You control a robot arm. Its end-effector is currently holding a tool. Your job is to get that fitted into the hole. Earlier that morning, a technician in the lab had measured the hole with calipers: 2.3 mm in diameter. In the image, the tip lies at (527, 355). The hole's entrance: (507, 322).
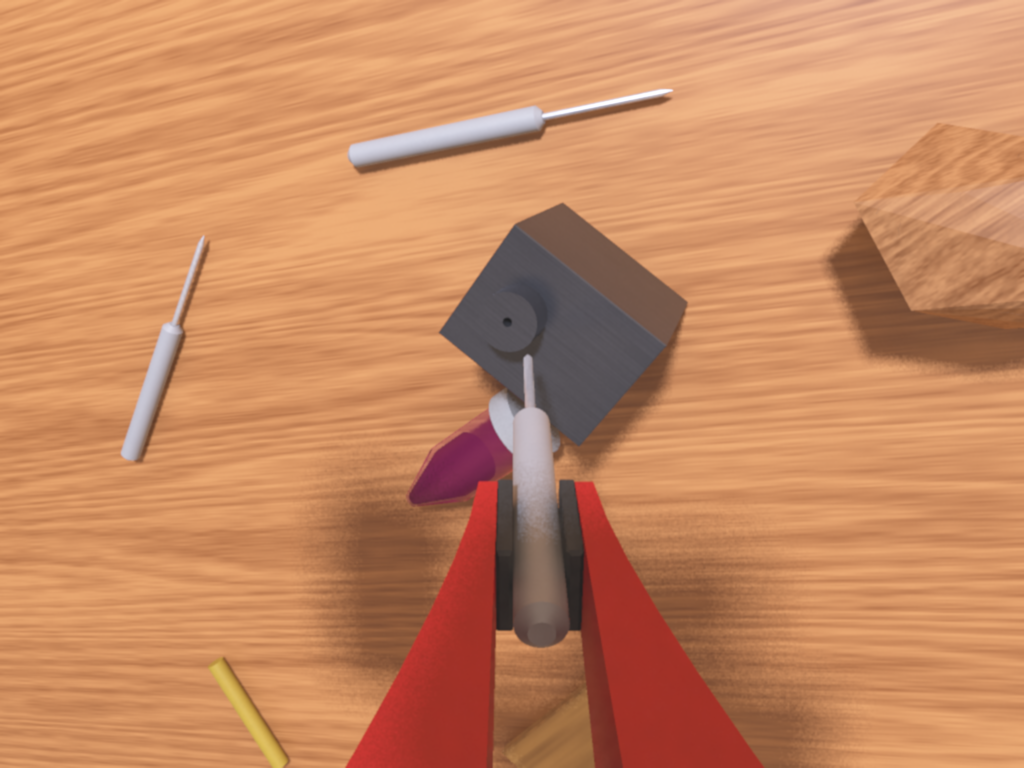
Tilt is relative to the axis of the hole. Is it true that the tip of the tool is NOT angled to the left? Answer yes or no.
no
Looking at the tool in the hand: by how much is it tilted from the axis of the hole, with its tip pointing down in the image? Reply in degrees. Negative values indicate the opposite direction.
-3
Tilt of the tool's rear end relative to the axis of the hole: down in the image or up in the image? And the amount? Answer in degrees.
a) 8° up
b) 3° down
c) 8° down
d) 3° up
b
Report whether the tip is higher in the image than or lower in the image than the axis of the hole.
Lower
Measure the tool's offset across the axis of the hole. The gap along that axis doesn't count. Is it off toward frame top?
No
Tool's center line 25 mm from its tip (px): (529, 399)
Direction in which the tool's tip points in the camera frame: [0.00, -0.38, 0.93]
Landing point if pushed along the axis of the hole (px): (535, 347)
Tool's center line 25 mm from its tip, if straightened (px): (491, 390)
